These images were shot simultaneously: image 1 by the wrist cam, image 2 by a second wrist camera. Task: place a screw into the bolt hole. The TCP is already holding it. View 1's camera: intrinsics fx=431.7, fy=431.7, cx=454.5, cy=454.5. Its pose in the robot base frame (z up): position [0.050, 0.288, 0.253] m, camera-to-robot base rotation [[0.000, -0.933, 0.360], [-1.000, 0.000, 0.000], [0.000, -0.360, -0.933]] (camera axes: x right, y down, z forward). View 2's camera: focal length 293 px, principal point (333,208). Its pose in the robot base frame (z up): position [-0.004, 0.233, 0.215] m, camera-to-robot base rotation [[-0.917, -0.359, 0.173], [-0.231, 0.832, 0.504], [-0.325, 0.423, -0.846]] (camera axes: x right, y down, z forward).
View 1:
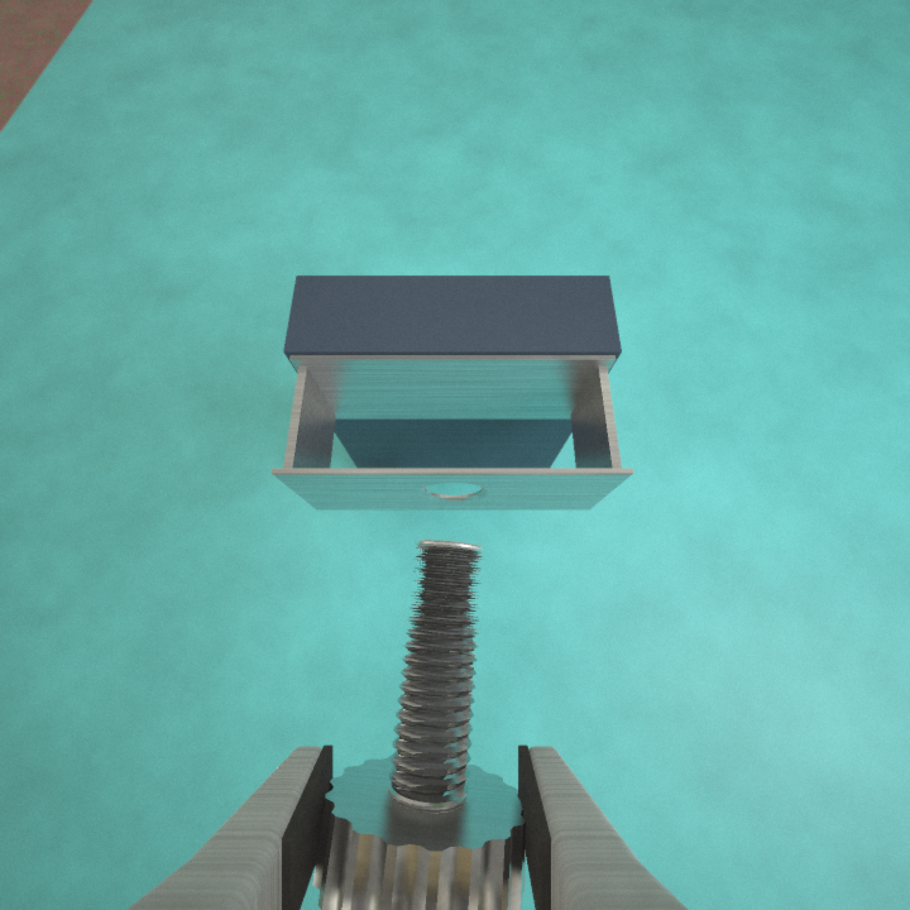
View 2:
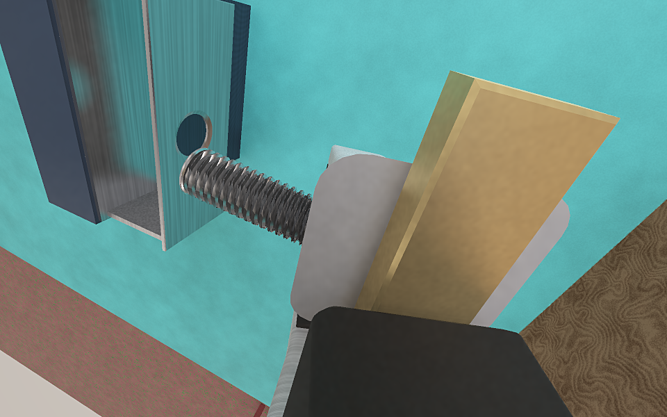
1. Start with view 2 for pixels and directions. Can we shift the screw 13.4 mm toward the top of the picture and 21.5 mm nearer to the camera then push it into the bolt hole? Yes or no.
No. That move goes the wrong way. Swing the screw's rear end 3° toward the top of the picture and 6° nearer to the camera, pivoting on its tip. Move the screw 13.4 mm toward the top of the picture and 21.5 mm further from the camera. Then push it straight in.
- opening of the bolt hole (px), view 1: (453,493)
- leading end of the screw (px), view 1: (450,544)
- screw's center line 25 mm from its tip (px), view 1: (441,639)
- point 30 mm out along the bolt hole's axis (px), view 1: (453,580)
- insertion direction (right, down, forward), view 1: [0.00, -0.93, 0.36]
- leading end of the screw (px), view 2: (195,170)
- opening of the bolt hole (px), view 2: (195,136)
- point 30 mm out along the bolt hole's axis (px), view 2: (250,157)
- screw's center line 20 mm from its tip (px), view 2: (242,191)
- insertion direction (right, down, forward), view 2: [-0.92, -0.36, 0.17]
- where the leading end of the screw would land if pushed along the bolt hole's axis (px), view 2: (149,151)
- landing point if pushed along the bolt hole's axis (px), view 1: (450,469)
